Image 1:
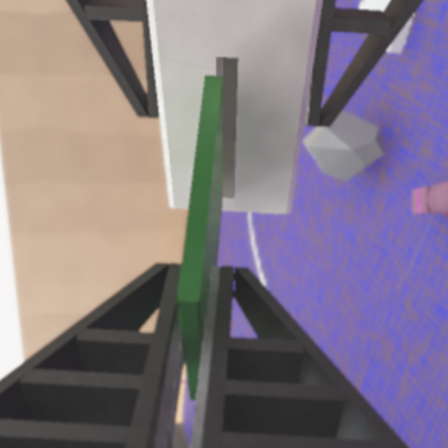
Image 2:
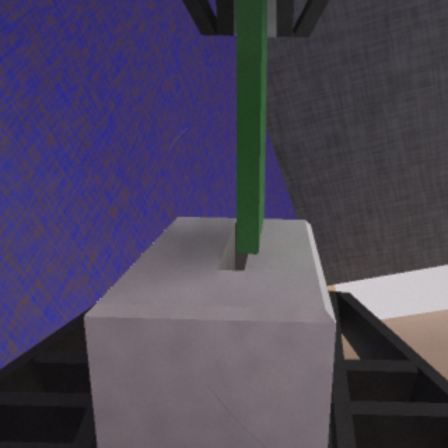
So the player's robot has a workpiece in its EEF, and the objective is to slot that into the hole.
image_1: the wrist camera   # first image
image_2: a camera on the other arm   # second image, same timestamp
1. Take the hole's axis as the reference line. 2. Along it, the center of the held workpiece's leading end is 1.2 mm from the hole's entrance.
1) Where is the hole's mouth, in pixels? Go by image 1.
[226, 136]
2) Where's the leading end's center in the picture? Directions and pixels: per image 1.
[214, 149]
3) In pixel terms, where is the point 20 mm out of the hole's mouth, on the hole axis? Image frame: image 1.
[215, 255]
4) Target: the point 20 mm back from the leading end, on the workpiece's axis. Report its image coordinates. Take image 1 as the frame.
[202, 269]
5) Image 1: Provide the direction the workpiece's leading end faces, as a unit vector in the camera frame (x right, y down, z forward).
[0.06, -0.86, 0.51]
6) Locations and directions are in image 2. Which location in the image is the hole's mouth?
[239, 242]
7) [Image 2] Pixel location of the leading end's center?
[253, 230]
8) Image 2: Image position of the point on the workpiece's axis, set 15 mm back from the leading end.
[254, 88]
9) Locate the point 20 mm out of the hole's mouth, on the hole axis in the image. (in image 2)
[239, 47]
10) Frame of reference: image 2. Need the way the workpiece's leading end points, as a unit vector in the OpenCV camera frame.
[-0.02, 0.93, 0.37]
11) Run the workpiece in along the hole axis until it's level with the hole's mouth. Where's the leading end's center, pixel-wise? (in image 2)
[252, 240]
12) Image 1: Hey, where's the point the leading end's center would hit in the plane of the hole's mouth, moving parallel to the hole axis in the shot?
[215, 143]
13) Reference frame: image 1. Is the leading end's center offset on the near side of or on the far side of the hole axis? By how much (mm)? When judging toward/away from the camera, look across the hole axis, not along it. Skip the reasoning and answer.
1 mm to the far side
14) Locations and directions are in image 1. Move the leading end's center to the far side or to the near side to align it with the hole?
Near side
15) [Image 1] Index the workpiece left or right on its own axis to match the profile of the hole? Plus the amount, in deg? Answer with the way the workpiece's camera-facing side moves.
0.0°
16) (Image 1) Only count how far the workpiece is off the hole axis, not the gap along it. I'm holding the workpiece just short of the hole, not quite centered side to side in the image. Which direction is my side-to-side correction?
Rightward.
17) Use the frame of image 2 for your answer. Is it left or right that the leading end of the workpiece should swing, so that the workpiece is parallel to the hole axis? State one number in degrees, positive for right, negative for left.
0.0
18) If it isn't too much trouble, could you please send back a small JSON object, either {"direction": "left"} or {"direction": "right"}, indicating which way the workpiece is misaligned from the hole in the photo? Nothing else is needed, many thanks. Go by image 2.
{"direction": "right"}
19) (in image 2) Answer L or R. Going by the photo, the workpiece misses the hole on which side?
R
